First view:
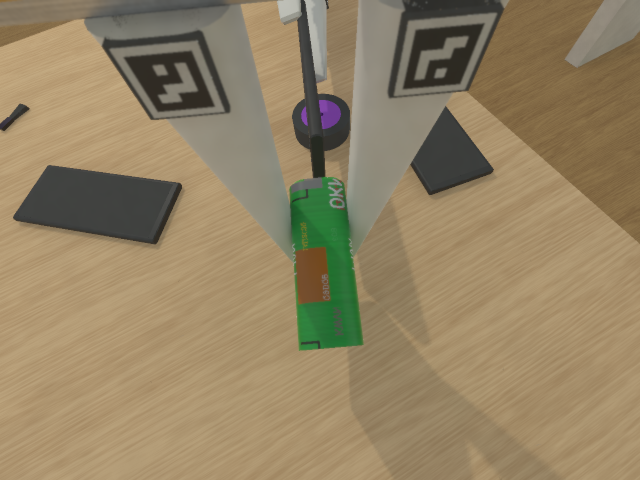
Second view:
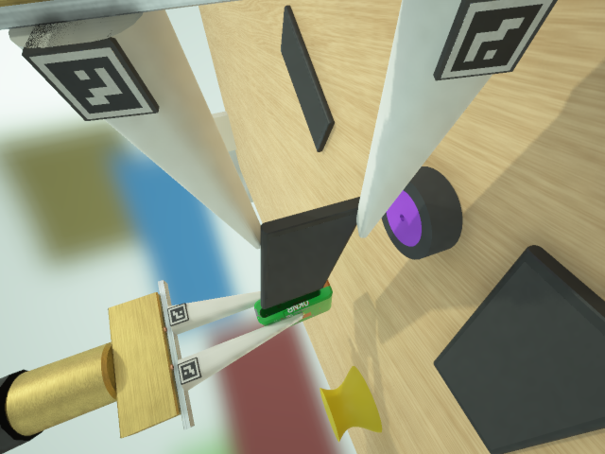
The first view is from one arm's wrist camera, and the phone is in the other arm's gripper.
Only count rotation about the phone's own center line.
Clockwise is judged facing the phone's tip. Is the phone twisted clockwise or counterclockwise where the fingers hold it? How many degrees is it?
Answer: clockwise, 17.2°

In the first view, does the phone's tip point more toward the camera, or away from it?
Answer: toward

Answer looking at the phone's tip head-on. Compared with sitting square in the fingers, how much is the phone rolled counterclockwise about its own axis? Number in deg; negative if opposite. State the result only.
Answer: -17.2

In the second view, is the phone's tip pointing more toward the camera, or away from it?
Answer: away

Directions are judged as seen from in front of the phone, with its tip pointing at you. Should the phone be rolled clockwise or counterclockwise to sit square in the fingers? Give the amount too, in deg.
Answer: counterclockwise, 17.2°

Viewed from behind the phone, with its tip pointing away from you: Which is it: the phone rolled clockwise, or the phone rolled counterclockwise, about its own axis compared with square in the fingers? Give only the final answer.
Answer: counterclockwise
